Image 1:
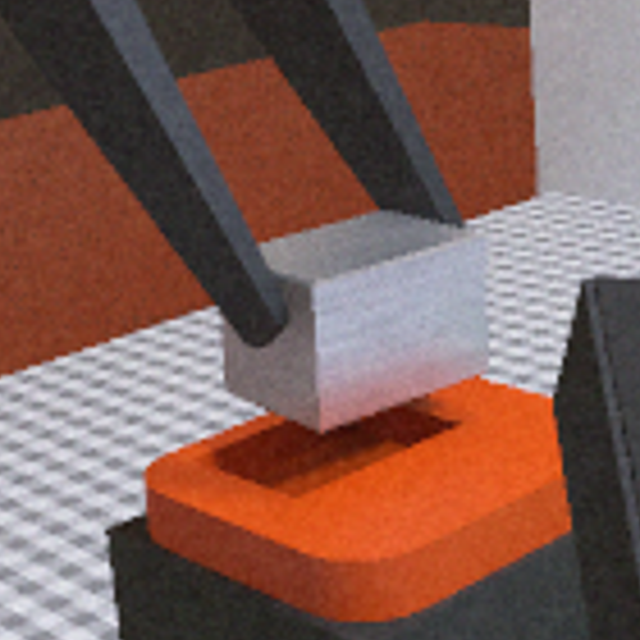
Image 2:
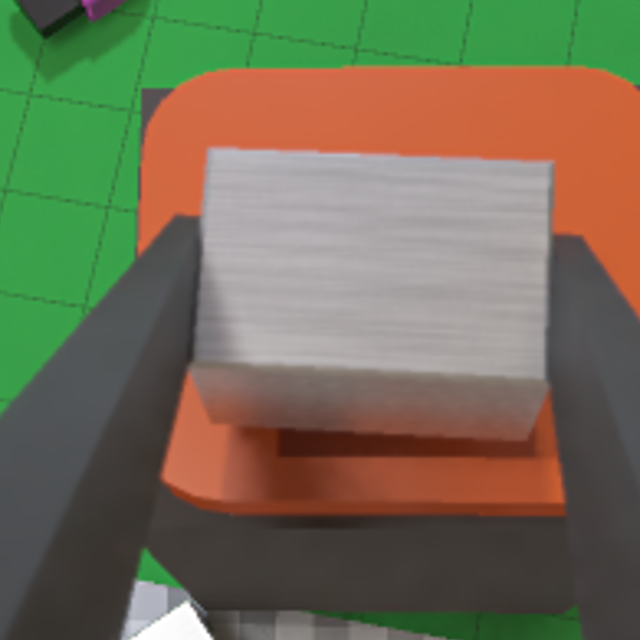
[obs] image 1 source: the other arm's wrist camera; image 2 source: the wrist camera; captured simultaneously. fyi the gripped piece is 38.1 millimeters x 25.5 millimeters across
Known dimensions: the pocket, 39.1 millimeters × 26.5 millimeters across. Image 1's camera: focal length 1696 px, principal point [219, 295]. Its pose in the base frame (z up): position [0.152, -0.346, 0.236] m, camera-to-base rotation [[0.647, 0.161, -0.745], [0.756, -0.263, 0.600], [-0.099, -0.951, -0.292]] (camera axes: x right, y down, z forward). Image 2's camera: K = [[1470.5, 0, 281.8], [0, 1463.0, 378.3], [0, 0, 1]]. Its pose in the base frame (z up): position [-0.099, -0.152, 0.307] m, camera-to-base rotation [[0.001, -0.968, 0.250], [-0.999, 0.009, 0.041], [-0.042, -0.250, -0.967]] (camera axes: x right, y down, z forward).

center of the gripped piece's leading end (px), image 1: [357, 385]
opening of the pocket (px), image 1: [327, 441]
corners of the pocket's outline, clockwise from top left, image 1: [191, 459], [355, 392], [462, 423], [295, 498]
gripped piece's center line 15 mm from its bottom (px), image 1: [354, 302]
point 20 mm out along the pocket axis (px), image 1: [318, 331]
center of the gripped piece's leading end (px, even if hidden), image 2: [373, 334]
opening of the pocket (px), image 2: [430, 356]
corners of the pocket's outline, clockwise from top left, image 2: [280, 259], [580, 259], [587, 458], [277, 456]
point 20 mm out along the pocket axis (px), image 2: [440, 311]
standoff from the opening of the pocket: 8.2 mm
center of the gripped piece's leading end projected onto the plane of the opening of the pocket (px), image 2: [372, 351]
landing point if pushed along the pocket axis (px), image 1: [361, 429]
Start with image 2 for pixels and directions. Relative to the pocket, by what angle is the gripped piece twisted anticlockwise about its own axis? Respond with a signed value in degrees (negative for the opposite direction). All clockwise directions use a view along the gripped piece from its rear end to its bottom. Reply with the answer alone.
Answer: -3
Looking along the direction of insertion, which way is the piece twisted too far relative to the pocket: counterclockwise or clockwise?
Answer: clockwise
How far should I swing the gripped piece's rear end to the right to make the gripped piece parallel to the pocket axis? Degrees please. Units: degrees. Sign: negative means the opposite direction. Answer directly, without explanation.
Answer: 1
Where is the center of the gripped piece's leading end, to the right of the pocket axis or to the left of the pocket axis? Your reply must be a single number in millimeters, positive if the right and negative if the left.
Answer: -7.5
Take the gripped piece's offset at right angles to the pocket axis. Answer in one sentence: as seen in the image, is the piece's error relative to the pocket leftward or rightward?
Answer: Its error is leftward.
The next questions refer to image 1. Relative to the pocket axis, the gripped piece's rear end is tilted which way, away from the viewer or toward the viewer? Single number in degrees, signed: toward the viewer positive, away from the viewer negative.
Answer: 1
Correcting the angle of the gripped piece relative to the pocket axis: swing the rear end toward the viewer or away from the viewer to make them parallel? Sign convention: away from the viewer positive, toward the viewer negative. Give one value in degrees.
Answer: 1
